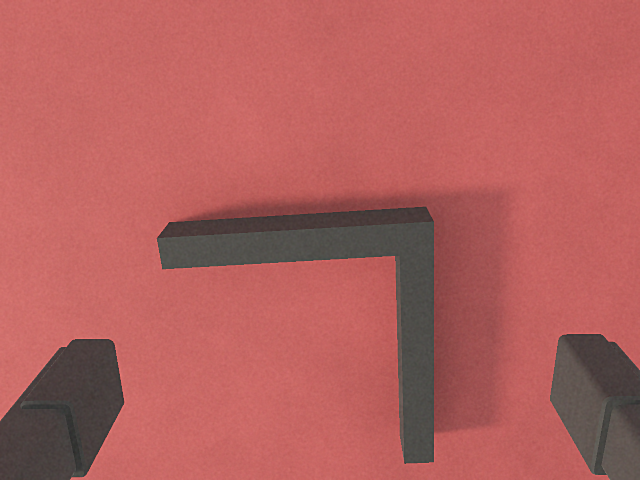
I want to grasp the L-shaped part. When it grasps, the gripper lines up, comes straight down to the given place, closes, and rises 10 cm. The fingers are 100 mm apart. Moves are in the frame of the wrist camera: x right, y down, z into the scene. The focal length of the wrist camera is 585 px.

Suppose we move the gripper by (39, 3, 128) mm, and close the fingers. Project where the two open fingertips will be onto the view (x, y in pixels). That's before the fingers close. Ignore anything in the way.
(303, 314) and (526, 311)

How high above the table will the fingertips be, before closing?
11 mm

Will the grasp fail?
No

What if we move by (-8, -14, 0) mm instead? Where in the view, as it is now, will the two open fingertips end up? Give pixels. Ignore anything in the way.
(84, 312) and (516, 307)

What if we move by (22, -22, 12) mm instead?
(222, 276) and (621, 271)

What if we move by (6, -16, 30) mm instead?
(176, 293) and (531, 289)

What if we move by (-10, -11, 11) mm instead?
(97, 317) and (497, 313)

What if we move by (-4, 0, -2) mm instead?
(100, 374) and (539, 370)
